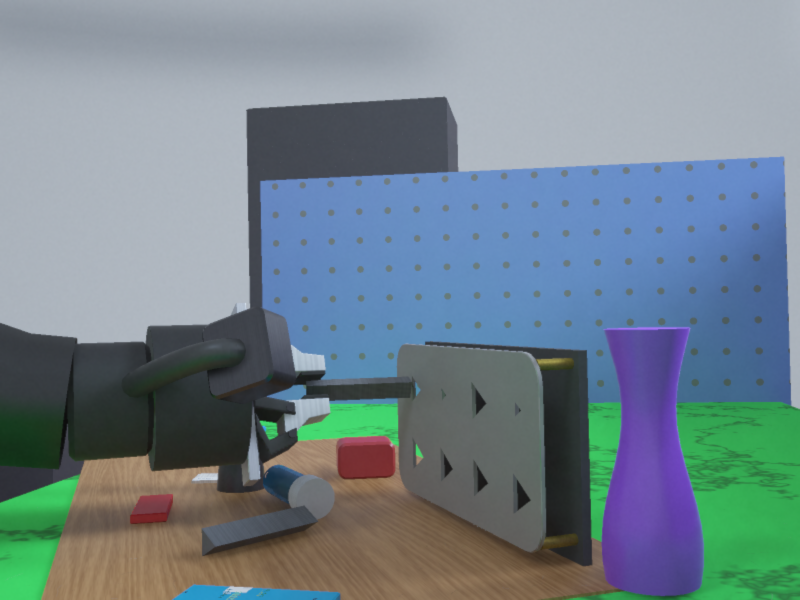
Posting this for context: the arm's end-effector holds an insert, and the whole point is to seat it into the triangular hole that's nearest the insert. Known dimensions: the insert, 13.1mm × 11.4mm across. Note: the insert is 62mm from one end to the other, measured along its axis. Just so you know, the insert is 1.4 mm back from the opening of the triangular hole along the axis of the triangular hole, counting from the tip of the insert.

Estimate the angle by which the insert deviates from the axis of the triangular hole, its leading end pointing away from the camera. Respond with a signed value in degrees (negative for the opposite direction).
-12
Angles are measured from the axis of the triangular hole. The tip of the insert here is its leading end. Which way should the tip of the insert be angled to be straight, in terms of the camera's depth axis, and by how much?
Away from the camera, 12°
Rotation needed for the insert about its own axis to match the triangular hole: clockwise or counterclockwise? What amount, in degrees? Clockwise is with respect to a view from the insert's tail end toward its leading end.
19° clockwise
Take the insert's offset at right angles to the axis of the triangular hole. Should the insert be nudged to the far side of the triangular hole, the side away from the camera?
No
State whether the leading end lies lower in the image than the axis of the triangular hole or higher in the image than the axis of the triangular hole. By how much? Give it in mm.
2 mm higher
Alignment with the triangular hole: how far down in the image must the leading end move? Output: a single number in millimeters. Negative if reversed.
2
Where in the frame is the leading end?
(410, 385)
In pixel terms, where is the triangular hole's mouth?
(414, 388)
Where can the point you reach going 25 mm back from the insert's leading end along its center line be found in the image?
(368, 387)
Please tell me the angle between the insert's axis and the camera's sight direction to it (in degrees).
81
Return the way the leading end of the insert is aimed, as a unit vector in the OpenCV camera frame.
[0.99, -0.02, 0.14]
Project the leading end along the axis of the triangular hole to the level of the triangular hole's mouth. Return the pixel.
(412, 385)
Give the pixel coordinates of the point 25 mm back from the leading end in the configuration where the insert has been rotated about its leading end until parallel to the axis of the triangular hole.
(370, 387)
